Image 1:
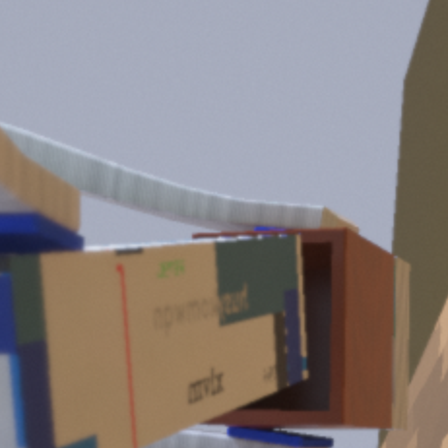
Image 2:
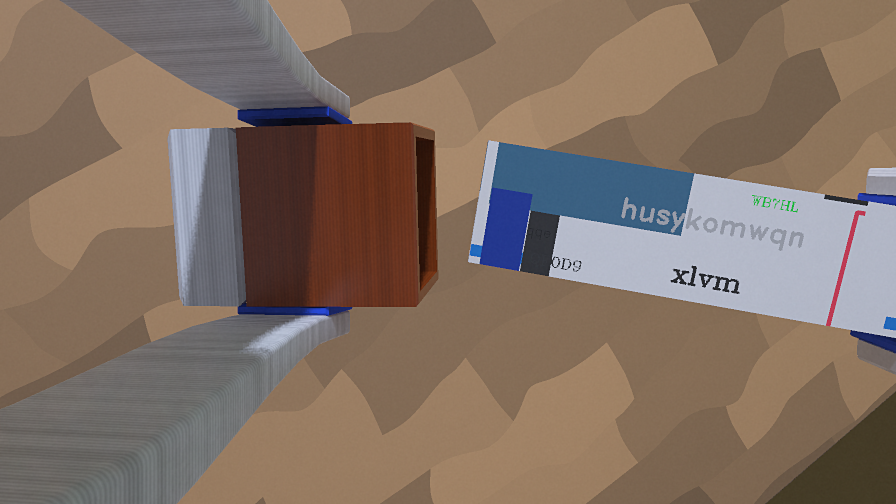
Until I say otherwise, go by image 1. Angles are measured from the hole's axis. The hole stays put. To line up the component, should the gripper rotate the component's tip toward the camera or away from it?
Rotate the tip 3° toward the camera.

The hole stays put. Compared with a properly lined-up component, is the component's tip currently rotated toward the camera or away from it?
The tip is rotated 3° away from the camera.

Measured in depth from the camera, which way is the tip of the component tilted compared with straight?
Away from the camera

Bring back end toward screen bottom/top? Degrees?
Toward screen top, 10°

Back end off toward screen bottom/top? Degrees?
Toward screen bottom, 10°

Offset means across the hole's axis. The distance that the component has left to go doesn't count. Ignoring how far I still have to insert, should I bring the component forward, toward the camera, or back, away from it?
I should bring it back.

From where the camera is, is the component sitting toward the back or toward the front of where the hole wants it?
front

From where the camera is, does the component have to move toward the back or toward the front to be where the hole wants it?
back

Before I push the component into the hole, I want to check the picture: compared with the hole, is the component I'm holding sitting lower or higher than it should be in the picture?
higher
